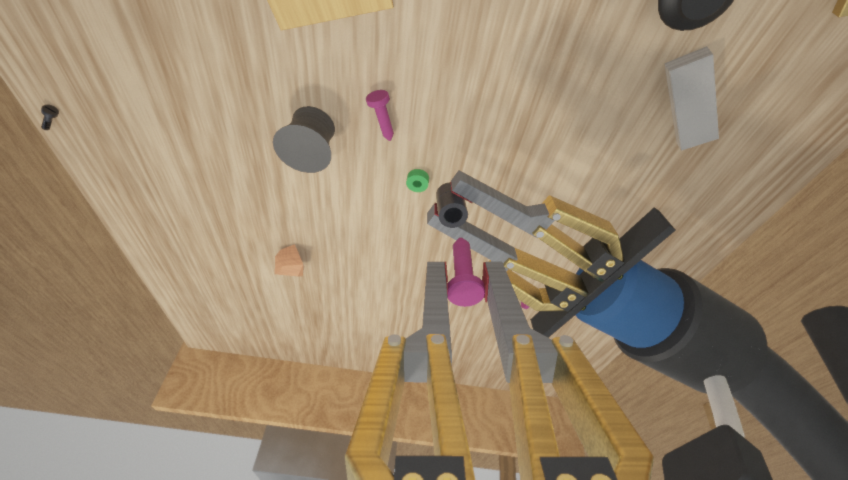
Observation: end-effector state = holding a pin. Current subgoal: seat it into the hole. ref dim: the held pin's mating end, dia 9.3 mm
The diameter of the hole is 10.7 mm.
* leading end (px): [460, 239]
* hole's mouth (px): [453, 215]
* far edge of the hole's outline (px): [454, 223]
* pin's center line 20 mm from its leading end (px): [463, 264]
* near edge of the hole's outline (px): [452, 208]
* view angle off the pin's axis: 40°
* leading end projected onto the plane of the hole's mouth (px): [456, 215]

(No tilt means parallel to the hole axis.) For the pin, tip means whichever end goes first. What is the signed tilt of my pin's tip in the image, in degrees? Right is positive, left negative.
3°

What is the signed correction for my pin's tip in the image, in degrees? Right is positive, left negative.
-3°

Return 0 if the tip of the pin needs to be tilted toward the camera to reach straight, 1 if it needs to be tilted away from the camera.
1

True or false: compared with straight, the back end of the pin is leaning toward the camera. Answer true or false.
false
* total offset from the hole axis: 0.0016 m
